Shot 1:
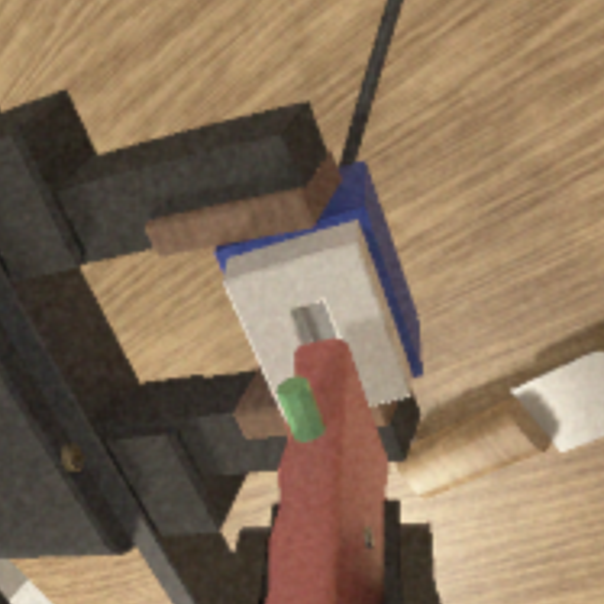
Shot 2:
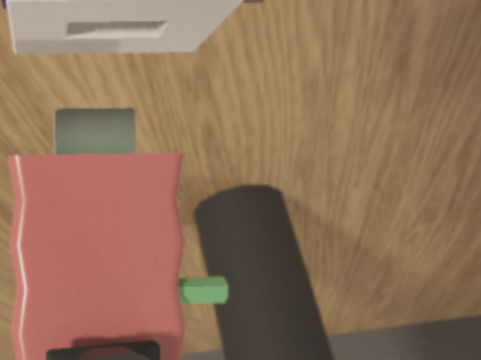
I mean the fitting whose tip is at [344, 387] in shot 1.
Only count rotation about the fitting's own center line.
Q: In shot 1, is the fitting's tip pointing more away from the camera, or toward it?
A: away
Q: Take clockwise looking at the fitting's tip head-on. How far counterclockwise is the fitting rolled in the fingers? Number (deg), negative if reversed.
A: -13.2
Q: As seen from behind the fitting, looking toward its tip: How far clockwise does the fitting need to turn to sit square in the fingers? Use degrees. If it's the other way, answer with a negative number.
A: +13.2
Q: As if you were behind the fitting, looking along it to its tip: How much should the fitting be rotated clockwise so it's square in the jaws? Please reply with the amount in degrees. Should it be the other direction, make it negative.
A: +13.2
